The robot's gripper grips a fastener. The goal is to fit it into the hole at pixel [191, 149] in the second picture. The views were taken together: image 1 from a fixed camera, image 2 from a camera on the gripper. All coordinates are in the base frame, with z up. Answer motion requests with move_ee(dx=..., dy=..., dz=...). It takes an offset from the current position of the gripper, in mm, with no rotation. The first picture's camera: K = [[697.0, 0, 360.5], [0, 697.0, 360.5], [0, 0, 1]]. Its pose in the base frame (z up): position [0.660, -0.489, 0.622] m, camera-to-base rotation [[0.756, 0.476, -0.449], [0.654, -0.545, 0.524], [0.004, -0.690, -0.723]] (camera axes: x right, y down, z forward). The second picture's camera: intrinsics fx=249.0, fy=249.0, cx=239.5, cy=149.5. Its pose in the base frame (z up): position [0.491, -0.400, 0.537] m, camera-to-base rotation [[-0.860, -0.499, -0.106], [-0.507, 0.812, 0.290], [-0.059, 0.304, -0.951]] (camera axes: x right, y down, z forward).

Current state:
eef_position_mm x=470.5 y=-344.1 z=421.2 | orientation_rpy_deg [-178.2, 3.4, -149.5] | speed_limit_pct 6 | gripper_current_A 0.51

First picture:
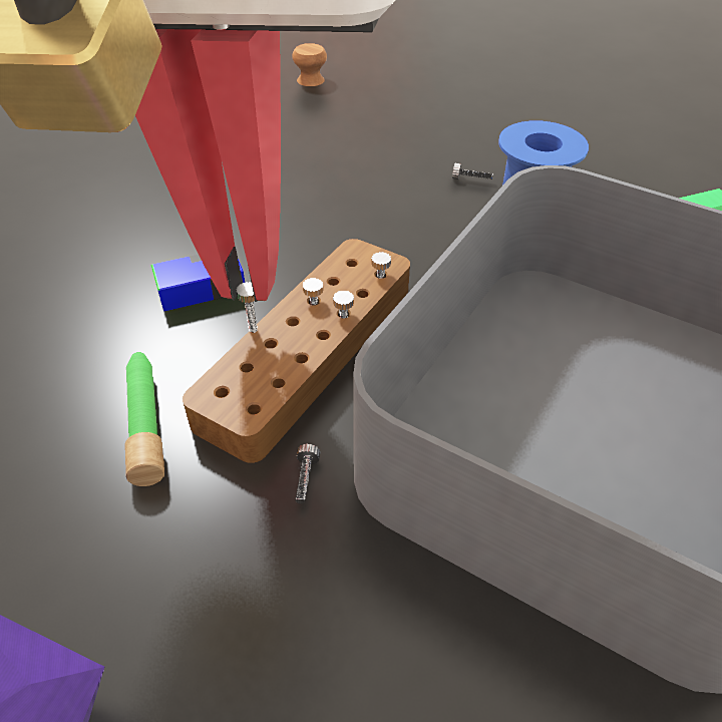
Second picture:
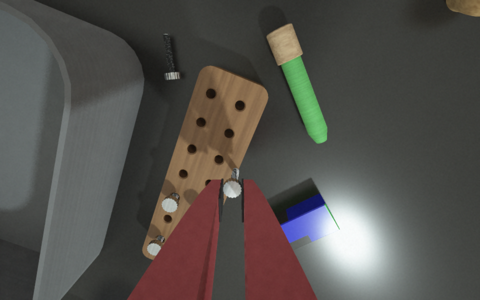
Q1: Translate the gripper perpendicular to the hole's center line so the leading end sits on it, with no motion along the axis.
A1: move_ee(dx=29.1, dy=2.1, dz=0.0)

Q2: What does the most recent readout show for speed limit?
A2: 6%
